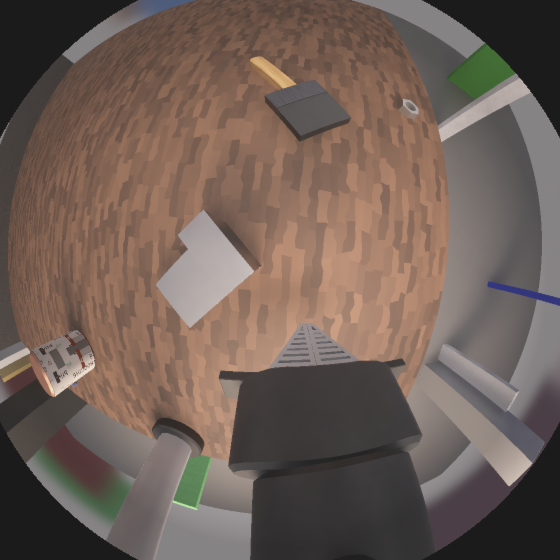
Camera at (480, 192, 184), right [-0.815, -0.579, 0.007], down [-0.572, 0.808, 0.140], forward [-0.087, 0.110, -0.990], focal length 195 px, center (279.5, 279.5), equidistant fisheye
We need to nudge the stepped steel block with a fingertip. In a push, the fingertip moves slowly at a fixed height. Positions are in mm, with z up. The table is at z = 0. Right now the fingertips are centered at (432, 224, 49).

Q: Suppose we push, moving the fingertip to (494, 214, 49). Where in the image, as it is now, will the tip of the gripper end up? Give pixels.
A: (243, 266)

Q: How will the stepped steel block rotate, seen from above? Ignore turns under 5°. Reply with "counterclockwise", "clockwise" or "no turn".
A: counterclockwise
